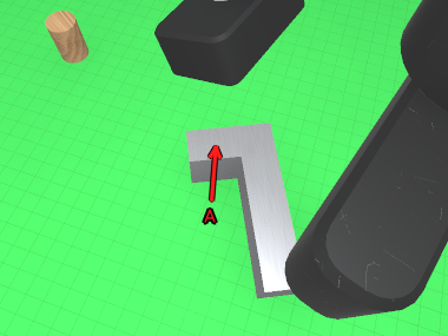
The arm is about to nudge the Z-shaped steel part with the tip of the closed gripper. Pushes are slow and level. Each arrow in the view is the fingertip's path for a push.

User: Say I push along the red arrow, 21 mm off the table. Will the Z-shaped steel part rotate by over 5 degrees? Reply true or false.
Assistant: true
